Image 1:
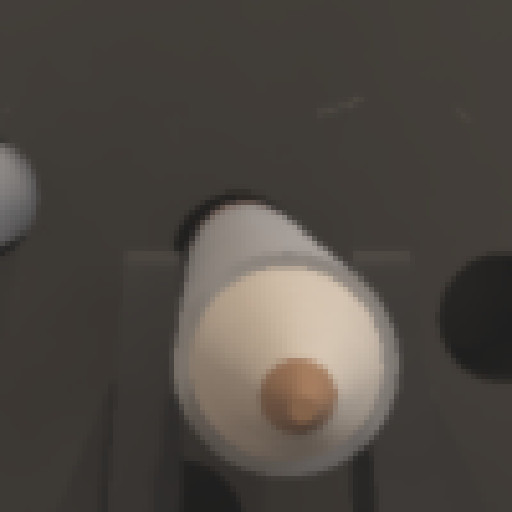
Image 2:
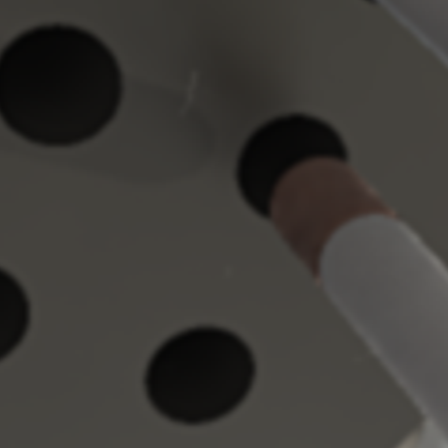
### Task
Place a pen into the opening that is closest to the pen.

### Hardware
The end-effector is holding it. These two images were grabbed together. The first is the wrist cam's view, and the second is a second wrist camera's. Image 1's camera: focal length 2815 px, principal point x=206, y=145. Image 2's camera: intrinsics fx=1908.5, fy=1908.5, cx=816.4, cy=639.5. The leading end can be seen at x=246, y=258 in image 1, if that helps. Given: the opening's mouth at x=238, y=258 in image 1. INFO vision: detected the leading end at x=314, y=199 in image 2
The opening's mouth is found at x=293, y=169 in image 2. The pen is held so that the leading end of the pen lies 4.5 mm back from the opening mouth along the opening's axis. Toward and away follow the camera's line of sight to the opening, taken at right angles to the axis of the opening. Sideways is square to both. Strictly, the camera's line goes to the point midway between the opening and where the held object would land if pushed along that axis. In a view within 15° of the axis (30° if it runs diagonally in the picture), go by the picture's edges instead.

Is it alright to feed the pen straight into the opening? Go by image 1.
Yes. It's lined up and straight, so guide it straight in.
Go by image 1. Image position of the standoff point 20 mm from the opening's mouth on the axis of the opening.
x=242, y=269
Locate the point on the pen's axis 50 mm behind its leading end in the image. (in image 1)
x=261, y=297
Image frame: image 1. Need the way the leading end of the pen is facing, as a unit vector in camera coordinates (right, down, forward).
[0.00, 0.00, 1.00]
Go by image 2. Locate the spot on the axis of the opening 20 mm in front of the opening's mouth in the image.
x=395, y=286
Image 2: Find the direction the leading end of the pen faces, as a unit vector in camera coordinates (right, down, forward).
[-0.53, -0.57, 0.63]
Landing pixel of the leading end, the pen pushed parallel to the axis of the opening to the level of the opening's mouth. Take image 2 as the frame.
x=293, y=175
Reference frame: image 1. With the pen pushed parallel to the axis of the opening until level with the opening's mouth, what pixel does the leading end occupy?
x=245, y=256
